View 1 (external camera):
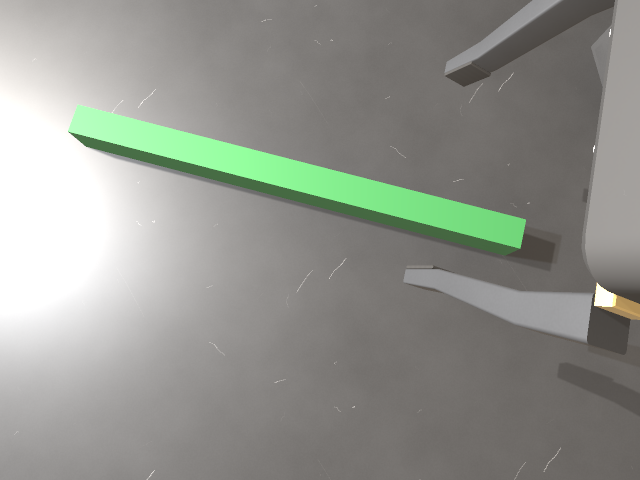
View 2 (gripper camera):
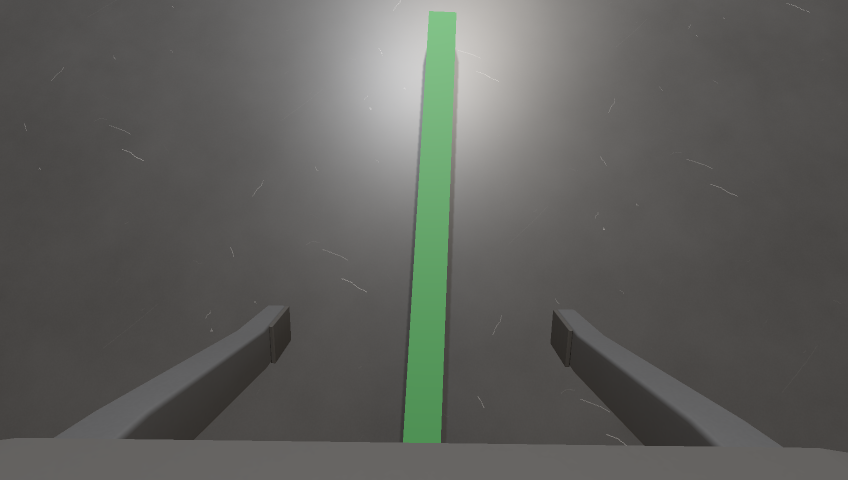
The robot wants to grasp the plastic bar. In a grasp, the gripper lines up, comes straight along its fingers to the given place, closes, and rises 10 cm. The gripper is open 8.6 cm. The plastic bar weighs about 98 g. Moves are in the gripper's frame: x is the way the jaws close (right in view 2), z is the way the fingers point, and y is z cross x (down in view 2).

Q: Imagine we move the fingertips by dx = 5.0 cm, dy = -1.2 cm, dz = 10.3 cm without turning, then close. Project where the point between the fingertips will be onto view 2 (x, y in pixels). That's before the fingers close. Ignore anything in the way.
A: [512, 230]

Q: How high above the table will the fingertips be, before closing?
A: 0.9 cm

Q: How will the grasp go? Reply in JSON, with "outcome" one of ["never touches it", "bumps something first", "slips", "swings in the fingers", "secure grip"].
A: {"outcome": "bumps something first"}
